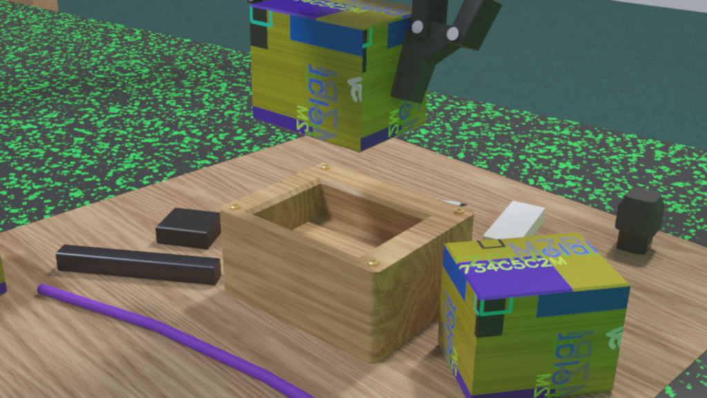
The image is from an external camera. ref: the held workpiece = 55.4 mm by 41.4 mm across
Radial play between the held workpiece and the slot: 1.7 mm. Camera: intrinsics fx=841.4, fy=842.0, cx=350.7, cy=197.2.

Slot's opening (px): (337, 213)
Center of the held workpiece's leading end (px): (338, 122)
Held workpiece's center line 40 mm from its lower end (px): (340, 23)
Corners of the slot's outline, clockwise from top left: (250, 211), (320, 179), (425, 215), (358, 254)
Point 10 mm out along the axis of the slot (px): (337, 191)
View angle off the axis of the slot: 64 degrees
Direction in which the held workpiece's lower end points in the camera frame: [-0.02, 0.91, 0.42]
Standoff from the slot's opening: 41.1 mm
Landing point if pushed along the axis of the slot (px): (338, 214)
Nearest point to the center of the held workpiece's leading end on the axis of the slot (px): (338, 121)
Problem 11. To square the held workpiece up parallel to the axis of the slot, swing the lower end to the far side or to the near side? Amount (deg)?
0 degrees
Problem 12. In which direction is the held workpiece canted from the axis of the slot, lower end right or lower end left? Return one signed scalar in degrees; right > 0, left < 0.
0
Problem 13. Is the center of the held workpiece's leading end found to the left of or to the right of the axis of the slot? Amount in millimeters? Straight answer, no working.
Right, 0.2 mm
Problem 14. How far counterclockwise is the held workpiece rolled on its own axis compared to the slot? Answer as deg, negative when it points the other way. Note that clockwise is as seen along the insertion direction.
0
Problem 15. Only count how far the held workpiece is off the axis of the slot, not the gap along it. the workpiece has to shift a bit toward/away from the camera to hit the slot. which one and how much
away, 1.5 mm
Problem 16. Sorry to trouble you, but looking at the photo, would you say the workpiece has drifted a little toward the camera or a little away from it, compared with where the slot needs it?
toward
